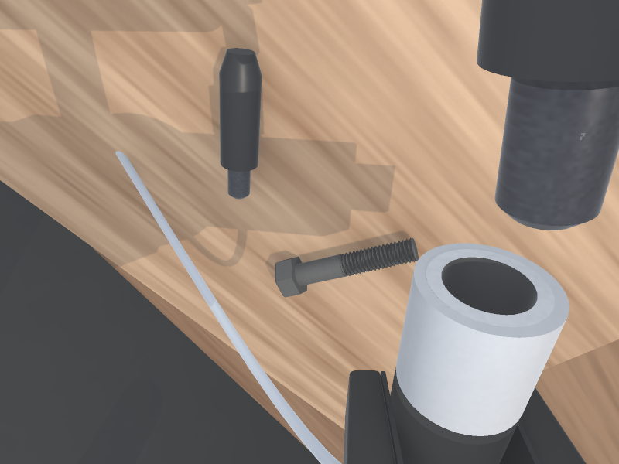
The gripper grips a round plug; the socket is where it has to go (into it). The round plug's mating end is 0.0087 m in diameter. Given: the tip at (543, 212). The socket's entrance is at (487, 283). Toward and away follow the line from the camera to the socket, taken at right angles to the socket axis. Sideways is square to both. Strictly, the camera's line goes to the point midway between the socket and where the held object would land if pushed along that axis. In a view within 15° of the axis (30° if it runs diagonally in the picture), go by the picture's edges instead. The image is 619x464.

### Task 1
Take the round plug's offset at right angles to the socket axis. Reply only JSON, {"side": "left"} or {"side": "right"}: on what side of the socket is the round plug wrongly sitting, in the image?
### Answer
{"side": "right"}

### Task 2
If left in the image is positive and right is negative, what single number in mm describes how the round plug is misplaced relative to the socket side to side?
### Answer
-2.7 mm
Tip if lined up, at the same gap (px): (509, 213)

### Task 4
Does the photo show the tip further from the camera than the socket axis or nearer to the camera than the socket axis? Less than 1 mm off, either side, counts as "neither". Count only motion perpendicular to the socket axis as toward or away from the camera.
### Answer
Further

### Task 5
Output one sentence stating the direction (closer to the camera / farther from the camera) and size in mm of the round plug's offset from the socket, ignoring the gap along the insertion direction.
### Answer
The round plug is 1.8 mm farther from the camera.
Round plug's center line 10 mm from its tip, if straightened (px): (581, 106)

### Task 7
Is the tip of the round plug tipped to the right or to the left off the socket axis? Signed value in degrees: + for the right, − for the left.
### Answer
6

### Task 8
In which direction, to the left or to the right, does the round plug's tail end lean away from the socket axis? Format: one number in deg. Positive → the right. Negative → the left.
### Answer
-6
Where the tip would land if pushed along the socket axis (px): (517, 282)
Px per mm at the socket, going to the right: 10.4
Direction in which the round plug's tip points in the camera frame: [0.12, 0.83, 0.54]
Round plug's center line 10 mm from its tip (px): (565, 108)

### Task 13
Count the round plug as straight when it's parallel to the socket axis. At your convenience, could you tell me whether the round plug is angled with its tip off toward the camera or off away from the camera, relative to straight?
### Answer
Away

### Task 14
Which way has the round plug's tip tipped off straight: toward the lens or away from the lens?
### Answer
Away from the lens, by 5°.
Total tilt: 8 deg
